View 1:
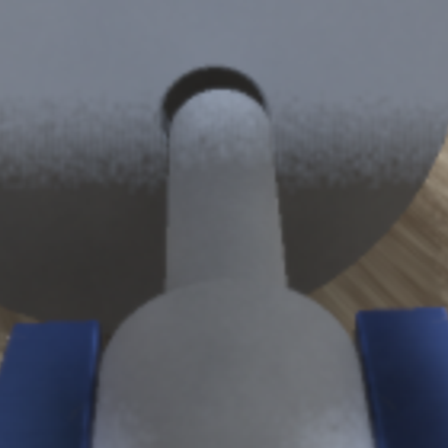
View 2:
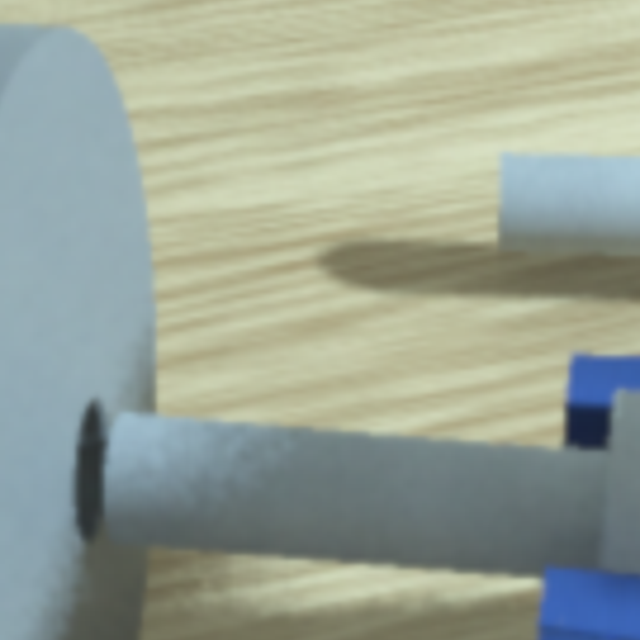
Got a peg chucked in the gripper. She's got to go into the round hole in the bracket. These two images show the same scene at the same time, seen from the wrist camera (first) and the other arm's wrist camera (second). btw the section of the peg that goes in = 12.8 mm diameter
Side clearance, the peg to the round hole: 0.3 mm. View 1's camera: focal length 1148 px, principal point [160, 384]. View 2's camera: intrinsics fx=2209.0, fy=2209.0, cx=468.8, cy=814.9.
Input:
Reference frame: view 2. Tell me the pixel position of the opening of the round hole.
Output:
[92, 471]
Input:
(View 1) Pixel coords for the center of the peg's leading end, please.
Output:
[220, 135]
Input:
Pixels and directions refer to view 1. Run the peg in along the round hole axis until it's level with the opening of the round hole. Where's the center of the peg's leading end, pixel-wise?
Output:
[219, 126]
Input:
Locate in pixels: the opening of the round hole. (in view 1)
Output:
[213, 118]
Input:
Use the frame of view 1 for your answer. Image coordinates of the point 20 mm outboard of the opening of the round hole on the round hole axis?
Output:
[215, 202]
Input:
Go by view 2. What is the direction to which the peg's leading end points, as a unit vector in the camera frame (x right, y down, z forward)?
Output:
[-0.99, -0.09, 0.05]
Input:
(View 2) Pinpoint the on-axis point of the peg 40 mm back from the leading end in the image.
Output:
[525, 512]
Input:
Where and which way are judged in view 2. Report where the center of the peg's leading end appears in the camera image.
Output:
[119, 478]
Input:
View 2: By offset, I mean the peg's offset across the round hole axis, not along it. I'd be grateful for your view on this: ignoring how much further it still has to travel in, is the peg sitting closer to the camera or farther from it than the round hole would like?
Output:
farther
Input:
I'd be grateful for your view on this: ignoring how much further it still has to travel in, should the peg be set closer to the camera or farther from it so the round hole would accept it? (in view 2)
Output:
closer
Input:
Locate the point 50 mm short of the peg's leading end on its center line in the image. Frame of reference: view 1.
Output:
[229, 398]
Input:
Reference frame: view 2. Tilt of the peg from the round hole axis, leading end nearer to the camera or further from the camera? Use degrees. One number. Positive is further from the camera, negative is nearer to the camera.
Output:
0
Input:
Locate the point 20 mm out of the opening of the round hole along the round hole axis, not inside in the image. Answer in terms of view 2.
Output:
[295, 488]
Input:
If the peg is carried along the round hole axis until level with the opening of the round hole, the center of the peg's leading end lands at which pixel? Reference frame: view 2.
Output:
[95, 476]
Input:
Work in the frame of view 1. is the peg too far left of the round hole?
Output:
no
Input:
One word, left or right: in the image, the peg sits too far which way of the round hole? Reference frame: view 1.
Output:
right
